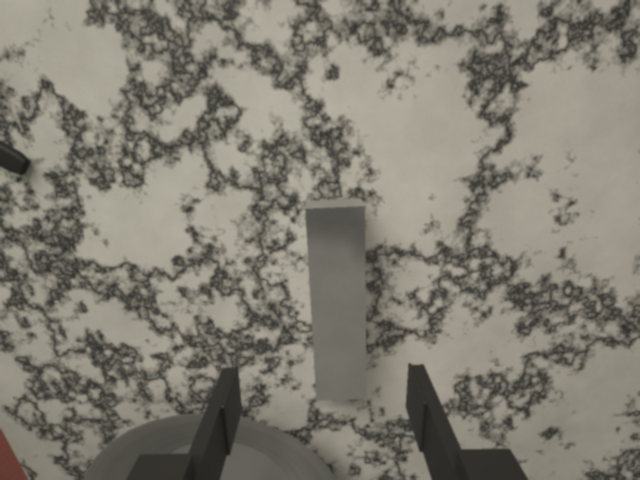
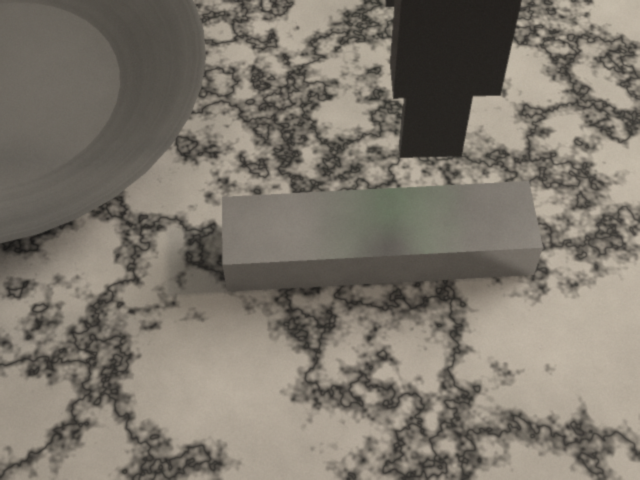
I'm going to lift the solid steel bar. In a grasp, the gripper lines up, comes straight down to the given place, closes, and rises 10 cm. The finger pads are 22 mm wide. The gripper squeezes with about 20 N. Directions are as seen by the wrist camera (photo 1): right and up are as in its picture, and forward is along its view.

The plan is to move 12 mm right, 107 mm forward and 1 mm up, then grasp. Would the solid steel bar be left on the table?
No.

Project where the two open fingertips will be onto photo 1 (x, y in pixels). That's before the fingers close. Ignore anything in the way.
[289, 325] and [386, 323]

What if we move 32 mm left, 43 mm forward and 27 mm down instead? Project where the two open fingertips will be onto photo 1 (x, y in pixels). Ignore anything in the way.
[198, 406] and [328, 404]

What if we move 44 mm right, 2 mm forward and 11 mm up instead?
[344, 359] and [508, 356]

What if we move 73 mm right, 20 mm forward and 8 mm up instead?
[403, 354] and [550, 351]

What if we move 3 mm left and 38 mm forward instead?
[250, 358] and [383, 356]

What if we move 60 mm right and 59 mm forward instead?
[364, 346] and [484, 344]

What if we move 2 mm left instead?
[234, 387] and [401, 385]

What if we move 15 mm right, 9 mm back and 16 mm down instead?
[272, 437] and [449, 434]
